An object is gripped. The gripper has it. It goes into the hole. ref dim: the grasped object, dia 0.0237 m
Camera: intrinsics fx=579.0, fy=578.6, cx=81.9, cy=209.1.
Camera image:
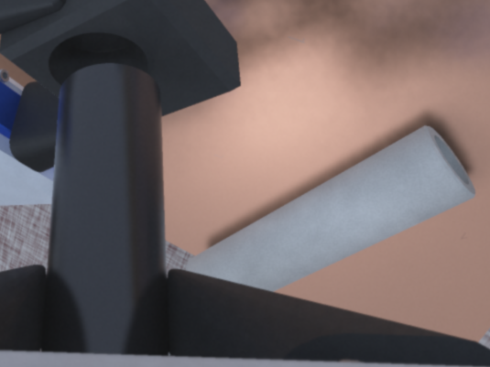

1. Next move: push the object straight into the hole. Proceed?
No. Tilt the object's back end 3° farther from the camera, pivoting on its tip. Shift the object 3.0 mm left and 2.0 mm farther from the camera. Then guide it straight in.
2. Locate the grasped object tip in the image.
(109, 98)
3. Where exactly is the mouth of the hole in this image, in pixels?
(98, 66)
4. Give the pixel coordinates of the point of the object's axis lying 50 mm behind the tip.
(105, 303)
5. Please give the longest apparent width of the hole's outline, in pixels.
99 px
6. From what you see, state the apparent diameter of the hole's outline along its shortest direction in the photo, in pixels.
64 px
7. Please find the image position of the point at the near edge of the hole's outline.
(98, 32)
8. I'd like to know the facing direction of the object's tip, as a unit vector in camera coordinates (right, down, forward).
[0.04, -0.89, 0.46]
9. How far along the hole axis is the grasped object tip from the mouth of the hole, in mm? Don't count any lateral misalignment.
10.6 mm
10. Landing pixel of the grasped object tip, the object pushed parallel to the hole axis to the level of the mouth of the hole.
(110, 61)
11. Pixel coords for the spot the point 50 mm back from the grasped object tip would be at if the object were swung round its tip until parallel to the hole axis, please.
(105, 307)
